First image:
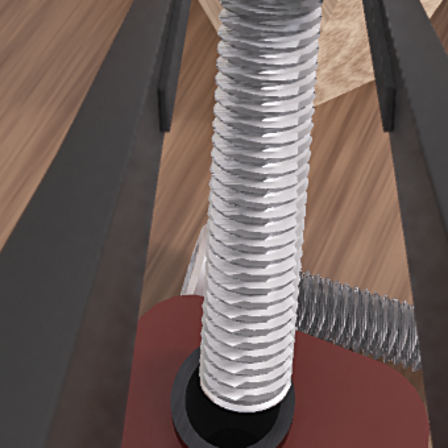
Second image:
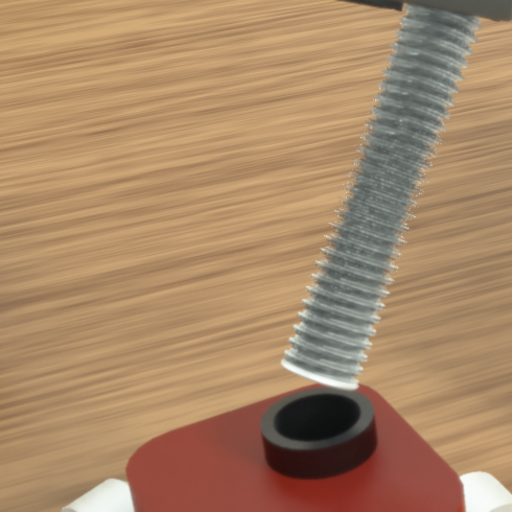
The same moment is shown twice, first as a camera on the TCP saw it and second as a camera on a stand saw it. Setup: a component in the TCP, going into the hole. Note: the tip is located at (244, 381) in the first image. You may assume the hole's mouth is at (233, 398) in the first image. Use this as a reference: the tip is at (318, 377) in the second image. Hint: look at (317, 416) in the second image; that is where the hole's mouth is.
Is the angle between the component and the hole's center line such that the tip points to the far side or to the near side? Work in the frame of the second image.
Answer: near side

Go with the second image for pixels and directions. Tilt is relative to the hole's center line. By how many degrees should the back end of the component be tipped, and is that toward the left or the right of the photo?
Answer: 27°, toward the left.

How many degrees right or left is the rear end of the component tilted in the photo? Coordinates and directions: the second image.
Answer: 27° right.

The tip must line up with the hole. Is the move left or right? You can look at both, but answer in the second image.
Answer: left

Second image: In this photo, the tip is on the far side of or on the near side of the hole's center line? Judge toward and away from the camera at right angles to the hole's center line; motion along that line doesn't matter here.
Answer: near side

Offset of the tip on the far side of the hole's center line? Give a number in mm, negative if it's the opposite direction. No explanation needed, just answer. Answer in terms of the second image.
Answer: -1.5
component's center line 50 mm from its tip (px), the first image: (263, 119)
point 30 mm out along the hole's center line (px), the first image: (234, 343)
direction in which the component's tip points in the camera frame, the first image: [-0.07, 0.95, 0.32]
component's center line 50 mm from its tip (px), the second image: (403, 130)
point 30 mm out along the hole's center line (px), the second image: (297, 279)
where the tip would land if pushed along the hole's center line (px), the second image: (324, 419)
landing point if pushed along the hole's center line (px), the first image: (243, 397)

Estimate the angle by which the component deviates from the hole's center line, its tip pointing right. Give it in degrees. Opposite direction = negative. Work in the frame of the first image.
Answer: -1
